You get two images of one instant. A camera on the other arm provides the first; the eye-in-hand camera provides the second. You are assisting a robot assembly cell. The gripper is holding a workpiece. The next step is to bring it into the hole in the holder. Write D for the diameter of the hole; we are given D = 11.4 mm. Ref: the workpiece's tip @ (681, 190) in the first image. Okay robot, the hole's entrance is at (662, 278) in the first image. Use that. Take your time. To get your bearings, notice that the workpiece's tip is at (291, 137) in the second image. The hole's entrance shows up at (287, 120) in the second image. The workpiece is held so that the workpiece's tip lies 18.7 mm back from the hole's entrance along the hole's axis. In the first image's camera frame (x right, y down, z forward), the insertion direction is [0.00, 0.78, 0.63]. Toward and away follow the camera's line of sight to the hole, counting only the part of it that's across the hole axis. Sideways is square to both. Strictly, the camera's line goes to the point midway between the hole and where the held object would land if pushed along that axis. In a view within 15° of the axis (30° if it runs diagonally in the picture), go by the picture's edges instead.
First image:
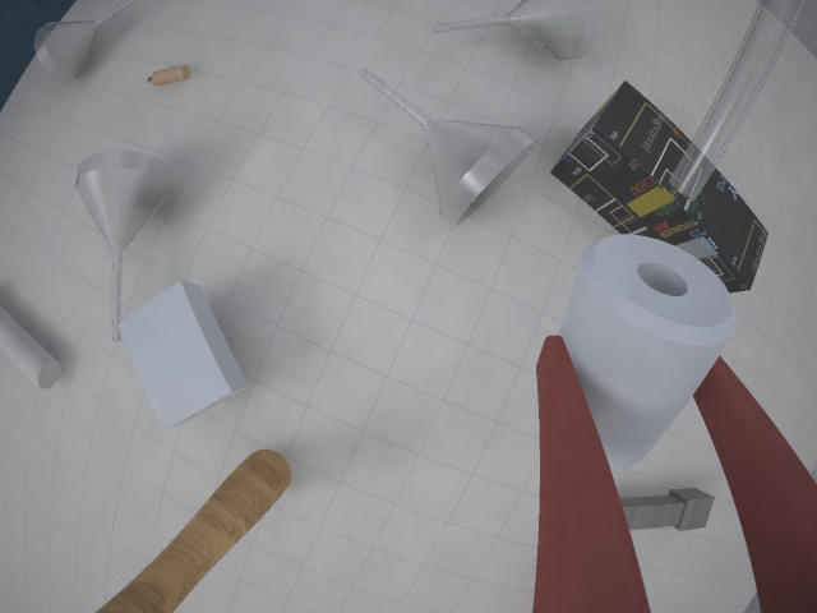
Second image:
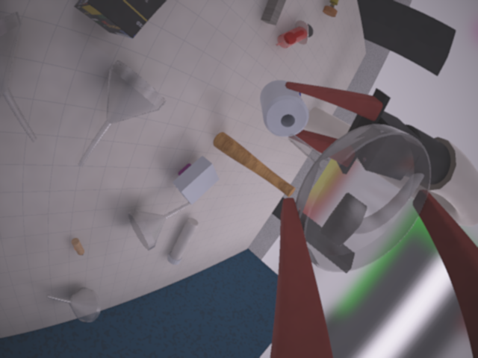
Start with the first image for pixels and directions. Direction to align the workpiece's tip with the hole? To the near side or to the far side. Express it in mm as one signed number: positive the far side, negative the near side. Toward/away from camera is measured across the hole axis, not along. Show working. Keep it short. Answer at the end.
The first image: leading end at (681, 190), hole at (662, 278)
The second image: leading end at (291, 137), hole at (287, 120)
Let g be the gap along the axis, d the offset away from the first image's camera, and s the offset to the right in the first image
s ≈ -2.2 mm
In the first image it looks 15.1 mm out along the axis: 0.89 g + 0.45 d + 0.01 s = 15.1
In the second image it looks 12.1 mm out along the axis: 0.47 g - 0.87 d - 0.15 s = 12.1
Solving: g = 18.7 mm, d = -3.4 mm
So: 3.4
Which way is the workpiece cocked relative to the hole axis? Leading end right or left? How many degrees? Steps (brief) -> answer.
Leading end at (681, 190)
30 mm back along its center line: (762, 44)
If it were straight, that would be at (716, 17)
The difference has a component of 50.8 px right
At about 6.27 px/mm, that's 50.8 / 6.27 = 8.1 mm
Its tail end leans asin(8.1 / 30) = 16° that way, so its leading end points left
So: left, 16°
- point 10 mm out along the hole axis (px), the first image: (679, 233)
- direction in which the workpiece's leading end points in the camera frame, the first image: [-0.28, 0.68, 0.68]
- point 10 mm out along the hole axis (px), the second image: (290, 126)
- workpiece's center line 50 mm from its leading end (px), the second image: (323, 164)
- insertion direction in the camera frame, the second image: [0.02, -0.65, 0.76]
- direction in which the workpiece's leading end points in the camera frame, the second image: [-0.14, -0.44, 0.89]
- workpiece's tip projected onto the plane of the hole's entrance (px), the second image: (287, 125)
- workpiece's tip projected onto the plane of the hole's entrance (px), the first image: (649, 281)
